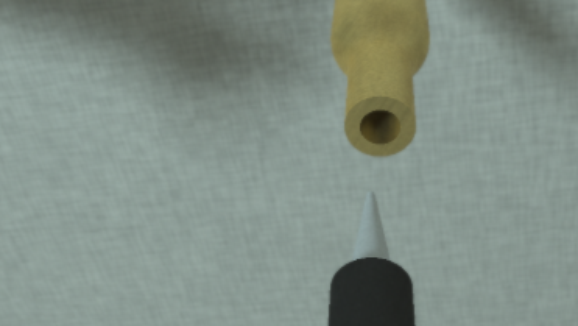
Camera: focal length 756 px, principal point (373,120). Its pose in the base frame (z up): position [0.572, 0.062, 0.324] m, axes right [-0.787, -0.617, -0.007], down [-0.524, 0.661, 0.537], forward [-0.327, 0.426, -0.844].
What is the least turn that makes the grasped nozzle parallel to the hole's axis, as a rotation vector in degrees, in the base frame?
[-1, 0, 0]
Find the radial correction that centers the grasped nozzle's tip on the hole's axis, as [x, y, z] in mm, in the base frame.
[0.5, -3.6, 0.0]
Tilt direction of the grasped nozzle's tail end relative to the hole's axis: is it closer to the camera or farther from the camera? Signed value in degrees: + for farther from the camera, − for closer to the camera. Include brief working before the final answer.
If it were straight, the grasped nozzle would be seen about 38° from end-on
It's seen about 37° from end-on
Its tail end leans 38 - 37 = 1° closer to the camera, so its tip points farther from the camera
Answer: -1
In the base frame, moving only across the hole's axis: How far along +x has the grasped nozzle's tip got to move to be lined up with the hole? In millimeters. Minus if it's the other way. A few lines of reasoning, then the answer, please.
Move right ≈ 1.8 mm, along [-0.79, -0.61, 0.00]
Move farther from the camera ≈ -3.1 mm, along [-0.61, 0.79, 0.00]
x: 1.8 × -0.79 + -3.1 × -0.61 = 0.5 mm
Answer: 0.5
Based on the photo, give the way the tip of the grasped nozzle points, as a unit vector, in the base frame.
[0.00, 0.02, -1.00]
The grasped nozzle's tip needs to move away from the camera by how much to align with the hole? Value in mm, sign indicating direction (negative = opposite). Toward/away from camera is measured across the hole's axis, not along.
-3.1
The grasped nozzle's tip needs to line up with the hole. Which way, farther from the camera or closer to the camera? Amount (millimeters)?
Closer, 3.1 mm
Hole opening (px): (380,127)
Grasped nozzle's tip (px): (370,194)
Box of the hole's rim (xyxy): [359, 110, 400, 144]
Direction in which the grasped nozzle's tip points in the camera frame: [-0.01, -0.52, 0.85]
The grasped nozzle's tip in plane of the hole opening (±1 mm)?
No
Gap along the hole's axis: 19.5 mm
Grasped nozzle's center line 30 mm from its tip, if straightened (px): (368,308)
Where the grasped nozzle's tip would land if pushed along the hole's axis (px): (371,139)
